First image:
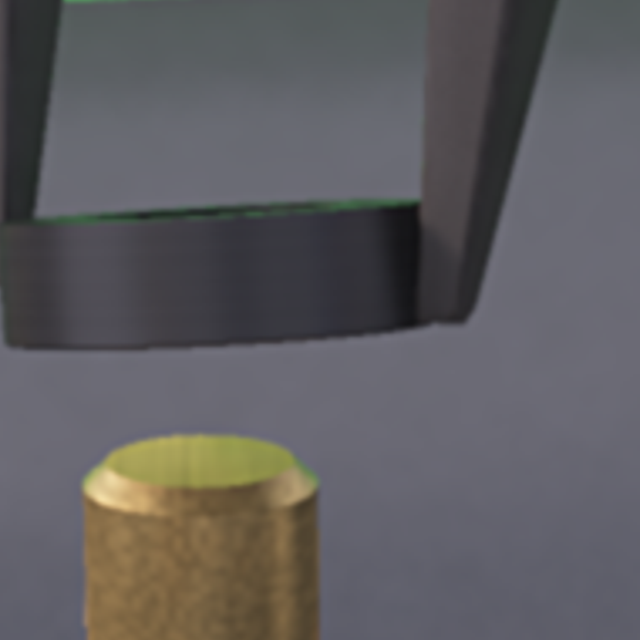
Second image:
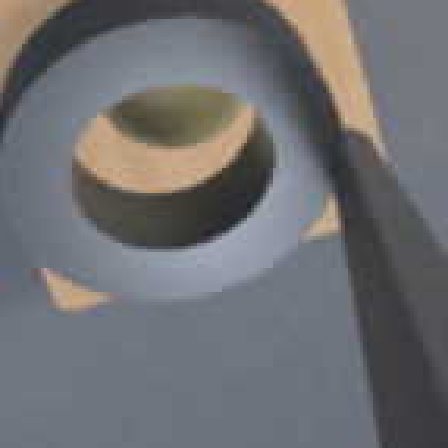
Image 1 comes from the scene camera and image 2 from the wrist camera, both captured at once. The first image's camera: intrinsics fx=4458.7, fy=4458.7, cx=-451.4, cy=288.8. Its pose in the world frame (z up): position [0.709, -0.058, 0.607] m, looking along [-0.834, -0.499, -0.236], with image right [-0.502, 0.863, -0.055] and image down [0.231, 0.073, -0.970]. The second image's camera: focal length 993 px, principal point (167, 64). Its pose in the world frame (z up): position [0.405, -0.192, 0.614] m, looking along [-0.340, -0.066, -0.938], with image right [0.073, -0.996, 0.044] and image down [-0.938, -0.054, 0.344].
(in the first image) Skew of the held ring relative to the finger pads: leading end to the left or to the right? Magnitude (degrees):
6° right
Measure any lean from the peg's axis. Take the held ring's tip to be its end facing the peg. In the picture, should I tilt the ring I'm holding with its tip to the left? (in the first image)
Yes
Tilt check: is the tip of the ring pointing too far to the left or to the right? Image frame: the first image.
right
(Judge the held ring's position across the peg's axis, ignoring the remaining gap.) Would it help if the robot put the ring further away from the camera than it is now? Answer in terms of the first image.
Yes
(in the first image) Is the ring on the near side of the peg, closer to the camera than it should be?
Yes
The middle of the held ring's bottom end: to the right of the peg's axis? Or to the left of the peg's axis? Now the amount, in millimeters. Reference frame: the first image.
1.9 mm right
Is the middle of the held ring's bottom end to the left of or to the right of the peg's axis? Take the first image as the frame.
right
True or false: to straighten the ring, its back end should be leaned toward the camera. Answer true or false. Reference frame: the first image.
true
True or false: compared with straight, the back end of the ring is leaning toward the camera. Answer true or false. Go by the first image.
false
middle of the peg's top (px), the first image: (199, 460)
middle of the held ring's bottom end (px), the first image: (218, 334)
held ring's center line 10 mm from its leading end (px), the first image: (212, 218)
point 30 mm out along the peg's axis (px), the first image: (192, 123)
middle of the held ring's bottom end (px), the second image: (160, 117)
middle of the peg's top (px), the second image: (173, 82)
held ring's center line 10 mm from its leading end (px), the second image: (173, 168)
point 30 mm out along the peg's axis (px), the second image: (189, 193)
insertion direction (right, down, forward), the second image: [-0.04, -0.34, 0.94]
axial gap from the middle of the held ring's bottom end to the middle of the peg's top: 11.6 mm
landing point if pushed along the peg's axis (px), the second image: (157, 81)
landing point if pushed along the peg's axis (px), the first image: (221, 463)
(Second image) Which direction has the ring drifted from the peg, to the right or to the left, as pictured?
It has drifted to the left.
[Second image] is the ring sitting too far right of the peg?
no
